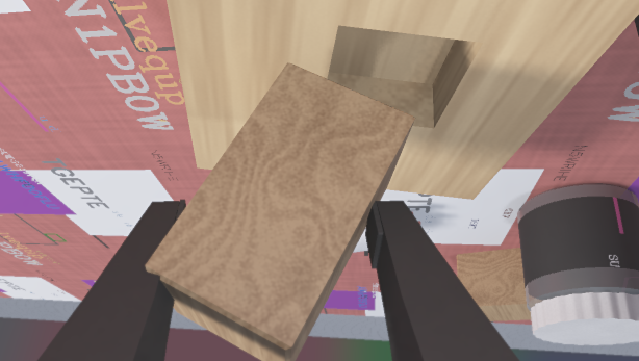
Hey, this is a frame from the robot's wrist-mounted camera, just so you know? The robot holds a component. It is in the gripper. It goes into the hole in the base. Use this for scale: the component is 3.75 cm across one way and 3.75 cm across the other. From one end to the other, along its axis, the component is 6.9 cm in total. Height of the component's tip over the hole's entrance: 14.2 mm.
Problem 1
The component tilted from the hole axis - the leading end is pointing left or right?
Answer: Right
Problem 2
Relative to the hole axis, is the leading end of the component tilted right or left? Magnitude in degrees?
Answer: Right, 23°
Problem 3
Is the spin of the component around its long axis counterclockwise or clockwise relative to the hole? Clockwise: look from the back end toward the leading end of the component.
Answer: Counterclockwise
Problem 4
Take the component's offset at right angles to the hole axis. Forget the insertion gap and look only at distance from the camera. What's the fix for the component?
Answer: Move it toward the camera.
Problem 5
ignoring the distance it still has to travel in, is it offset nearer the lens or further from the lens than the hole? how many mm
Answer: further from the lens, 3.3 mm
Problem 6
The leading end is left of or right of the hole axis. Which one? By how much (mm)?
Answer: Left, 13.9 mm
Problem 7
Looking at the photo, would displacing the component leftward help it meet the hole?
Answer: No
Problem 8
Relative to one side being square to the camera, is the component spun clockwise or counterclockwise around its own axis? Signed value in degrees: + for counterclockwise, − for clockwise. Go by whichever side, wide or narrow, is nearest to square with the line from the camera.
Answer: +12
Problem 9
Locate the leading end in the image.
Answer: [343, 128]
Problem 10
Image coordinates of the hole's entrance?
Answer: [391, 83]
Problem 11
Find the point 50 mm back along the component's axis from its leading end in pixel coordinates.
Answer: [260, 266]
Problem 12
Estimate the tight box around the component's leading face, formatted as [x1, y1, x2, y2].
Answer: [290, 63, 412, 182]
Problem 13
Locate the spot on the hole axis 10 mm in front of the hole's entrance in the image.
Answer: [391, 109]
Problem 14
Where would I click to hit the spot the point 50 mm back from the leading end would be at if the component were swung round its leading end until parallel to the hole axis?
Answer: [334, 287]
